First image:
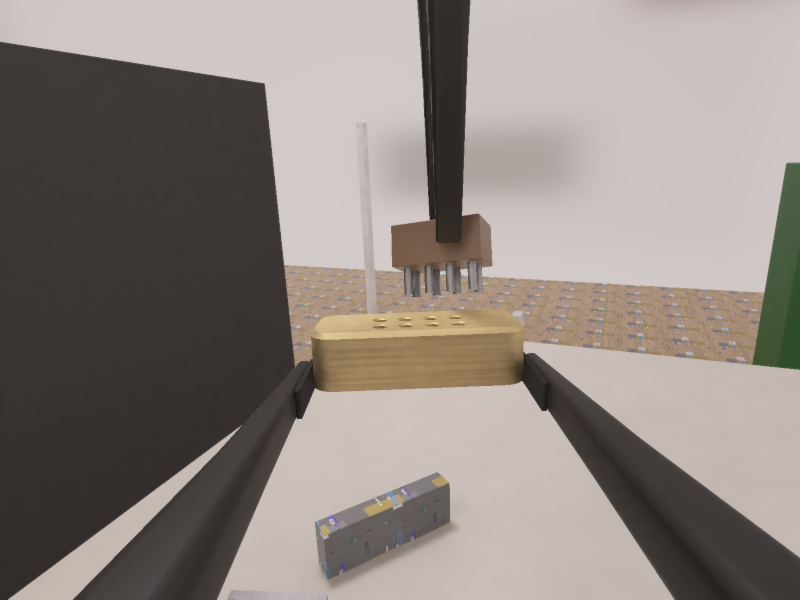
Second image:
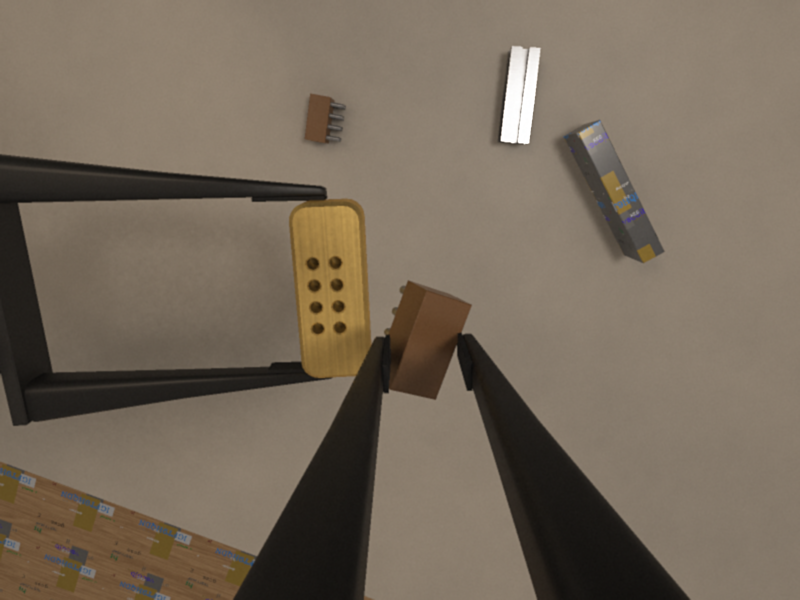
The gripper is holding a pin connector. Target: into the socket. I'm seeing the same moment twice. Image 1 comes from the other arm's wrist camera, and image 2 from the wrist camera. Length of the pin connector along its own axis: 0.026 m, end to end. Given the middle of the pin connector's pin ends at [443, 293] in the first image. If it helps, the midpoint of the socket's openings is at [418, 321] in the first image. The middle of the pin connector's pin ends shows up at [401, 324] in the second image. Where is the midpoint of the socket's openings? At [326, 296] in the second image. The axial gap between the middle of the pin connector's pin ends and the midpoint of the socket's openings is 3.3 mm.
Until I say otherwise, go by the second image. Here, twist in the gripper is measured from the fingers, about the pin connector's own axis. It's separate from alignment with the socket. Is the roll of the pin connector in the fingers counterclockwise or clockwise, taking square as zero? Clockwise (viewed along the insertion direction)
clockwise
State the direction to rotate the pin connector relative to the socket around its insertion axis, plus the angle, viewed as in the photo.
counterclockwise, 23°
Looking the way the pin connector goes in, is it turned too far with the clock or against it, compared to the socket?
With it
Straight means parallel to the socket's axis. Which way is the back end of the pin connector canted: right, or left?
It's canted right.
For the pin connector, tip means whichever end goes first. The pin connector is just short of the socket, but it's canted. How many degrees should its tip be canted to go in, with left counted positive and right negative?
-19°
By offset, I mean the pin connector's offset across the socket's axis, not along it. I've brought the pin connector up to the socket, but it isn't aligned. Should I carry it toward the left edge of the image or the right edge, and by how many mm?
The left edge, 28 mm
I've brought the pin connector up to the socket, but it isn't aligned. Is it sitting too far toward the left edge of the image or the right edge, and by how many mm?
The right edge, 28 mm
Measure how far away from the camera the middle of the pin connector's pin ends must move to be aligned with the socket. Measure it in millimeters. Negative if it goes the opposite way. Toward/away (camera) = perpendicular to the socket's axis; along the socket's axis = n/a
-6
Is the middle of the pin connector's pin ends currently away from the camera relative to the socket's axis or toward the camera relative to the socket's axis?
away
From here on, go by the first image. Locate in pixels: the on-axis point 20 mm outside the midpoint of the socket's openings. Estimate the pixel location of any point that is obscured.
[417, 258]
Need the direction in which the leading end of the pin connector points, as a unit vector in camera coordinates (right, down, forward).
[0.02, 0.99, -0.13]
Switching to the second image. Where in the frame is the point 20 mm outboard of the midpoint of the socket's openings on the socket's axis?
[319, 311]
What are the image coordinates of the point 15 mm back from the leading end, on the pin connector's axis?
[418, 337]
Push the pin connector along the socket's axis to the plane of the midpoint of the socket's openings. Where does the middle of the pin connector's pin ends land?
[401, 321]
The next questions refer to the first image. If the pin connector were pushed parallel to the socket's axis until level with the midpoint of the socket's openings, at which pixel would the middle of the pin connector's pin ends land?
[443, 302]
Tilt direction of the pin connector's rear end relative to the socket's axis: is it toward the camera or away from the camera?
away
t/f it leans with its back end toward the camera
false
